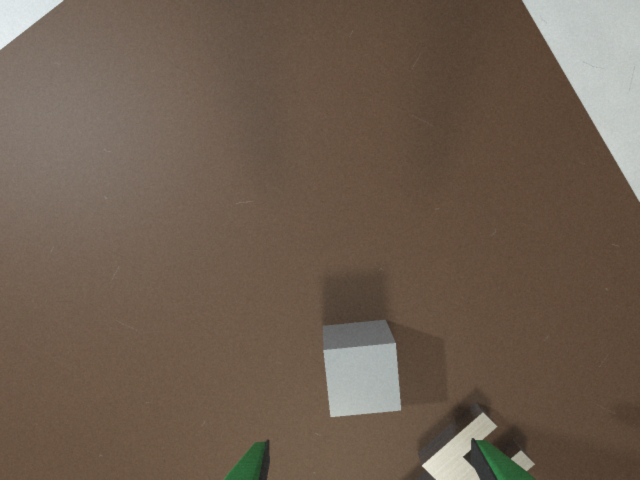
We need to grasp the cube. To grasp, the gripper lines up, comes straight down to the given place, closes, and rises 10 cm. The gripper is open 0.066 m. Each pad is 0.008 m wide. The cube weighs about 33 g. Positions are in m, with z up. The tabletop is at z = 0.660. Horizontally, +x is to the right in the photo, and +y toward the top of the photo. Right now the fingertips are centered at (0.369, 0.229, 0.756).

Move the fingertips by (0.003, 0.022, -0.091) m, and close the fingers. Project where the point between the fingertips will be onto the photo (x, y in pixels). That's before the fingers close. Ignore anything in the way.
(357, 305)

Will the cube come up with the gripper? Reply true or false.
false

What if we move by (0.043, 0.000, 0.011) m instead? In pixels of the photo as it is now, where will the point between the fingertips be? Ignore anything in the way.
(515, 471)

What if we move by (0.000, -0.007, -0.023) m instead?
(363, 431)

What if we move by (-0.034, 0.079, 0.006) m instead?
(258, 209)

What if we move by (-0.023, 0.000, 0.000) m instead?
(299, 449)

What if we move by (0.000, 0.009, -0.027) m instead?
(362, 385)

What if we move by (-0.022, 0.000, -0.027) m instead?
(304, 407)
